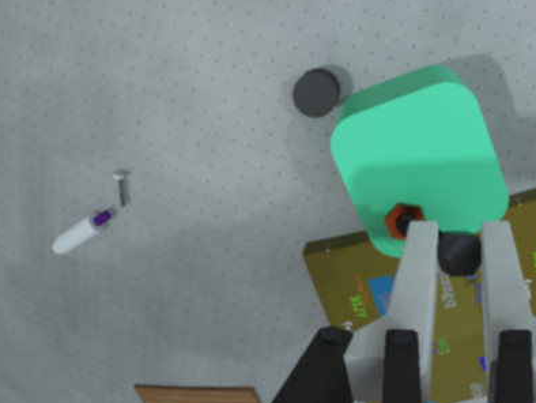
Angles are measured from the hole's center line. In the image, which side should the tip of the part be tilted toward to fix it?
Right

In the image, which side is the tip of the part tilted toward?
Left

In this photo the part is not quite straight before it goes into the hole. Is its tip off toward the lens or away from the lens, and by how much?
Away from the lens, 12.6°

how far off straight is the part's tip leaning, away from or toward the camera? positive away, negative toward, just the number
+12.6°
